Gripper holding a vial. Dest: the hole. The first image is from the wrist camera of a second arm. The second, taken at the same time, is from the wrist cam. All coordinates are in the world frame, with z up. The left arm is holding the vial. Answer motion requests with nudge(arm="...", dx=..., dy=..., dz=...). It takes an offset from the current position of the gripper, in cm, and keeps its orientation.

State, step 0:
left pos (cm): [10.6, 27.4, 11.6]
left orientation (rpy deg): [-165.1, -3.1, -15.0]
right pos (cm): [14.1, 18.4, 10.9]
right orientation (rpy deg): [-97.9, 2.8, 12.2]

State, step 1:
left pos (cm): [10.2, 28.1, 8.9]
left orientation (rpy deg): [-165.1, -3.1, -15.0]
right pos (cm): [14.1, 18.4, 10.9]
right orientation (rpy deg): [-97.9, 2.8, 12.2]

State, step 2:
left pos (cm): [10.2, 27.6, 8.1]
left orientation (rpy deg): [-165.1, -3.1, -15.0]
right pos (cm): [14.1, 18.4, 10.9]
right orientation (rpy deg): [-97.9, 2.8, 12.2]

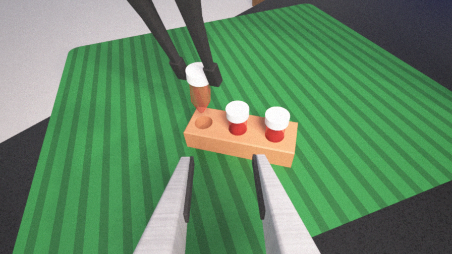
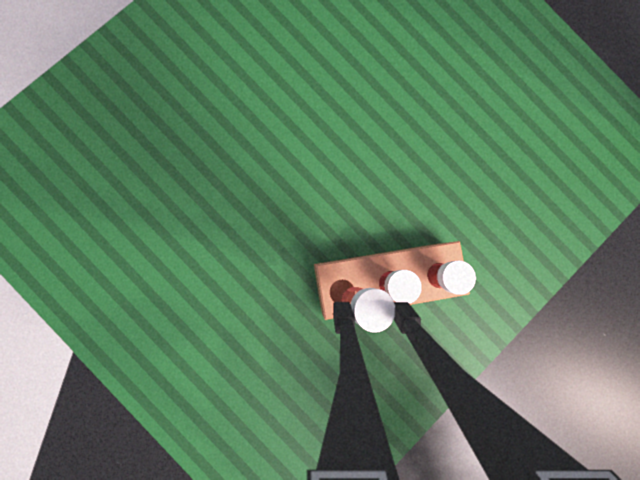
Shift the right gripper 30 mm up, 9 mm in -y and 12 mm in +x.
nudge(arm="right", dx=1.2, dy=-0.9, dz=3.0)
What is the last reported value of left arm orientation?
[-165.1, -3.1, -15.0]
